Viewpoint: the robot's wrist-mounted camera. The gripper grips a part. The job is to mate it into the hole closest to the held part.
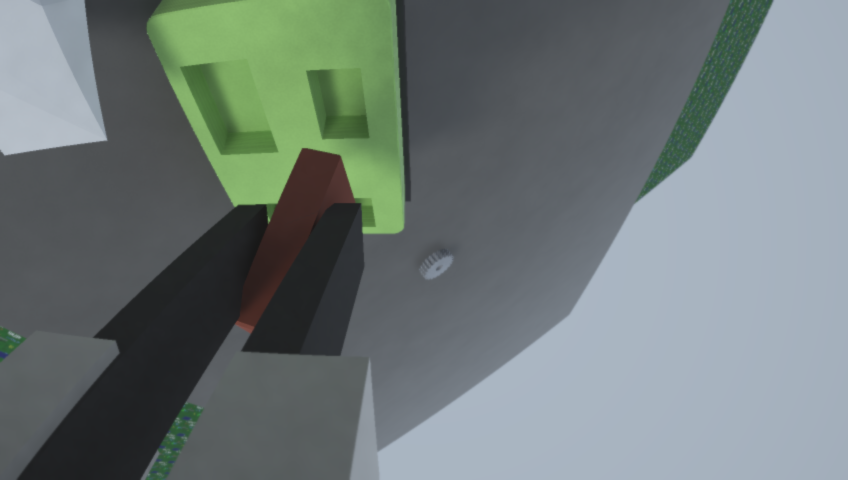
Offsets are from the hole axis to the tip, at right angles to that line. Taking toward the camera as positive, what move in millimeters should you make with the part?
-2.2 mm
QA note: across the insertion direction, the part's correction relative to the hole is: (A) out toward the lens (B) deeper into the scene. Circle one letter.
B
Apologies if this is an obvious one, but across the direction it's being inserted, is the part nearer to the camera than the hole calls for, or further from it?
nearer
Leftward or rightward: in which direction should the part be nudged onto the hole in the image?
Leftward
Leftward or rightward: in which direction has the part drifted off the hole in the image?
Rightward
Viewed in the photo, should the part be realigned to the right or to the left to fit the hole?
Left
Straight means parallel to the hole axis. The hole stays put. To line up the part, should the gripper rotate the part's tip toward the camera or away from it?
Rotate the tip 12° away from the camera.
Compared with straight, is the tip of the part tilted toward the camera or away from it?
The tip is tilted 12° toward the camera.
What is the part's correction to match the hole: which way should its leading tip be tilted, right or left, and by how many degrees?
Left, 13 degrees
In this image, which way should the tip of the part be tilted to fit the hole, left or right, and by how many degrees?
Left, 13 degrees
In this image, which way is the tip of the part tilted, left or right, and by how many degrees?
Right, 13 degrees
